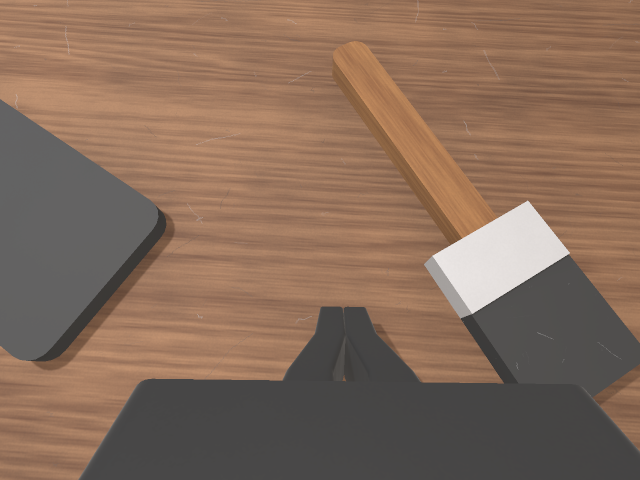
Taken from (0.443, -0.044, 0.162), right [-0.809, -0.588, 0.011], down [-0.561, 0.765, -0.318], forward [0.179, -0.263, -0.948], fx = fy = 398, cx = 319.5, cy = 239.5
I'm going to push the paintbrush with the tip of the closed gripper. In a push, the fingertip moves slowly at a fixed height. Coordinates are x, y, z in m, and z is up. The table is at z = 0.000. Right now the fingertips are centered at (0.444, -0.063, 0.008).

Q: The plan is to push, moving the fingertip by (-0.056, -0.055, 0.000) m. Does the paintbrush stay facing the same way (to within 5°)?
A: No.

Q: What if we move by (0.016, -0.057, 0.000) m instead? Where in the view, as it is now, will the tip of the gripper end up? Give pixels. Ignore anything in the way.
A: (387, 197)

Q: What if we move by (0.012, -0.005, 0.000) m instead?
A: (324, 298)

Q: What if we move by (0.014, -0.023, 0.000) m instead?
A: (346, 261)

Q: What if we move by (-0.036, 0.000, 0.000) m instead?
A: (422, 388)
